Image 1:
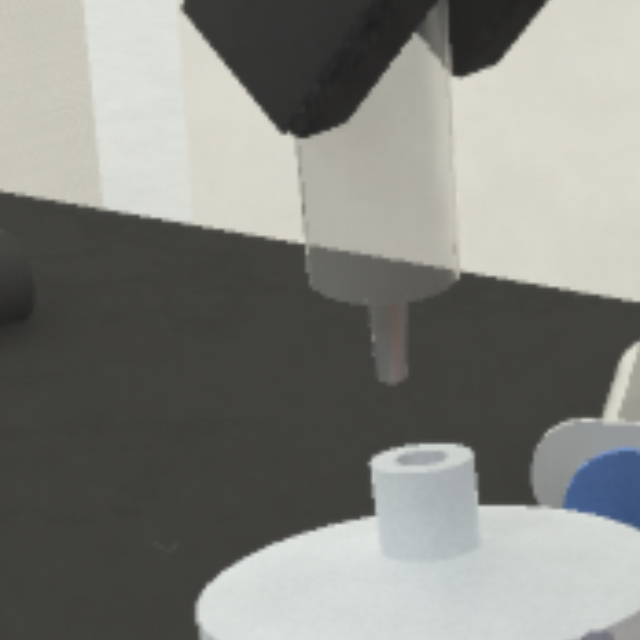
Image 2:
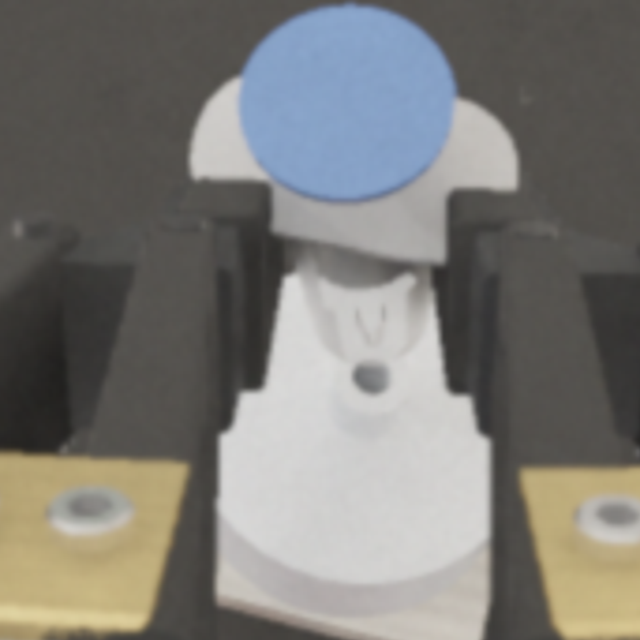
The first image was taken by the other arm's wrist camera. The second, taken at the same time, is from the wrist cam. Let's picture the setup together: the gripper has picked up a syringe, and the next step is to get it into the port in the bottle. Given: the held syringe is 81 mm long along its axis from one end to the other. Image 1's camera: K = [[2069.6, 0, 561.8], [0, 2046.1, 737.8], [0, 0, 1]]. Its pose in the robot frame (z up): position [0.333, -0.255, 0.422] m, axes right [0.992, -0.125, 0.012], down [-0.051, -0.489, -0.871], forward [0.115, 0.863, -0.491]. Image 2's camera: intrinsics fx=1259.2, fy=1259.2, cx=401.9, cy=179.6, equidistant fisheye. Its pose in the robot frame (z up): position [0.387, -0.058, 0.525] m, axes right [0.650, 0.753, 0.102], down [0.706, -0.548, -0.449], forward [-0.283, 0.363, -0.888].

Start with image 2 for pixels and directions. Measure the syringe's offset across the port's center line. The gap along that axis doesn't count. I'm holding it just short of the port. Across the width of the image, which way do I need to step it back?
To the right.
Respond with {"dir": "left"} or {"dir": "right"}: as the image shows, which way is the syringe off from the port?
{"dir": "left"}
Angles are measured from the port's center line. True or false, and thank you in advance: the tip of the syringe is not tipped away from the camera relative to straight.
False
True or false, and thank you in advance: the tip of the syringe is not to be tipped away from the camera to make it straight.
True
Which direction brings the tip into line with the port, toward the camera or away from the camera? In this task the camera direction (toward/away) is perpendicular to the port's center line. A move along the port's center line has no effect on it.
toward
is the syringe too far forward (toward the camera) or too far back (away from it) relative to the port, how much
too far back, 2.1 mm
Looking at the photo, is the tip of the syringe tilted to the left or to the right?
To the right.
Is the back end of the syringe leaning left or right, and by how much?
Left, 6°
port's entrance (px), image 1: [421, 457]
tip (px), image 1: [392, 376]
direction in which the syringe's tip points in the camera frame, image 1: [0.02, 0.81, 0.59]
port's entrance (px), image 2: [372, 376]
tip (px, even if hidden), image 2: [372, 334]
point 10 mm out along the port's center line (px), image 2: [379, 351]
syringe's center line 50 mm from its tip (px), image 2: [359, 215]
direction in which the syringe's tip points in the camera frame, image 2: [0.01, 0.41, 0.91]
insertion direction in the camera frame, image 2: [-0.13, 0.56, 0.82]
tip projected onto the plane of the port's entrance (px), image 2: [365, 363]
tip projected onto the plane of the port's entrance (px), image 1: [401, 458]
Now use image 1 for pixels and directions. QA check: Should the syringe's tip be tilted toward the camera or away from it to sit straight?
The tip should be tilted 13° toward the camera.
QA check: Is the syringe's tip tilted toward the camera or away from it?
The tip is tilted 13° away from the camera.
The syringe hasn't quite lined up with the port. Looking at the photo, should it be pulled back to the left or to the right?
It should be pulled back to the right.
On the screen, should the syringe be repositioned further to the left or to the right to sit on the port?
It should be repositioned further to the right.
